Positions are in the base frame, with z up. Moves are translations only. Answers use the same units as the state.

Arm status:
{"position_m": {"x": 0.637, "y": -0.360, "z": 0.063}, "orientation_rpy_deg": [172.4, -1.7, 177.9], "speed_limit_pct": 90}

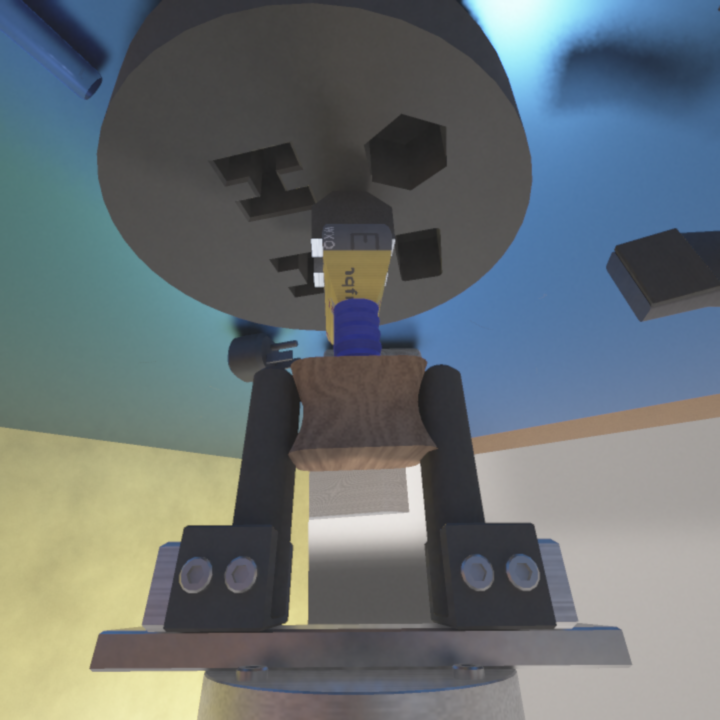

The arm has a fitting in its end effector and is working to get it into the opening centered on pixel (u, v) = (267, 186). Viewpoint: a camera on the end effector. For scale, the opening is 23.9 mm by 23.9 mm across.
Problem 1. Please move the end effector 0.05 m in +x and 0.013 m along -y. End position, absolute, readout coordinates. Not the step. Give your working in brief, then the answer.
Now at {"x": 0.637, "y": -0.360, "z": 0.063}
Move by {"x": 0.050, "y": -0.013, "z": 0.000}
x: 0.637 + 0.050 = 0.687
y: -0.360 - 0.013 = -0.373
z: 0.063 + 0.000 = 0.063
=> {"x": 0.687, "y": -0.373, "z": 0.063}
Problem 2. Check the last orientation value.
[172.4, -1.7, 177.9]
